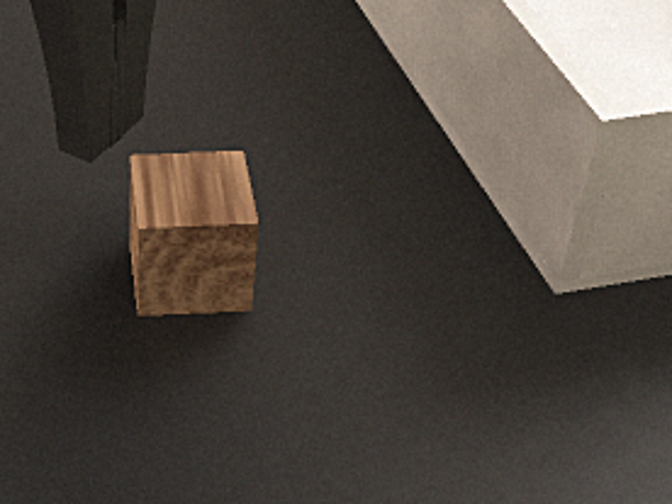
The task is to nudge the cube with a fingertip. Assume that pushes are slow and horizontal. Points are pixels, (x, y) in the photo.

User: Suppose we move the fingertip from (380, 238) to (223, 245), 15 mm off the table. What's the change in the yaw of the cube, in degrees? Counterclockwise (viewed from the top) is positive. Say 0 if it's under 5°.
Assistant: -31

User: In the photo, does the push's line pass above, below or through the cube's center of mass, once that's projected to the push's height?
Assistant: Below it
